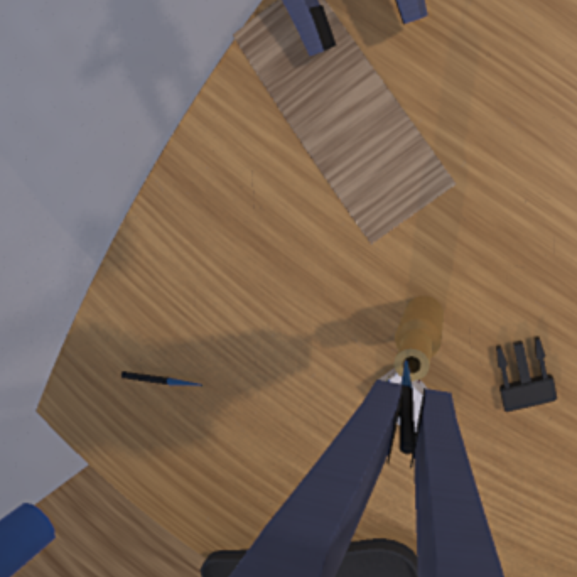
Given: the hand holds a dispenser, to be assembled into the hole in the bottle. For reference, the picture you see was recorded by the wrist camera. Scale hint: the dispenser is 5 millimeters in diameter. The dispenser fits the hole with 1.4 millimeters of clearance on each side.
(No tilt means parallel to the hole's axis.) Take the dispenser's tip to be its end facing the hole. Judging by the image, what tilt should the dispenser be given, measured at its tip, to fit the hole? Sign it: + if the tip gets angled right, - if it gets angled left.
7°
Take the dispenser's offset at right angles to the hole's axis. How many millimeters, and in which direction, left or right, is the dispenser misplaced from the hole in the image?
2.6 mm, left
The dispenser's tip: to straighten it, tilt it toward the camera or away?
Away, by 4°.
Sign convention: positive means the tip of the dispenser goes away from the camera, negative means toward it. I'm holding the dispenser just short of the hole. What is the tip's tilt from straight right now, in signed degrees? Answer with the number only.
-4
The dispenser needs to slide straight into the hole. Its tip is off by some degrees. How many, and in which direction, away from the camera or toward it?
4 degrees, toward the camera.
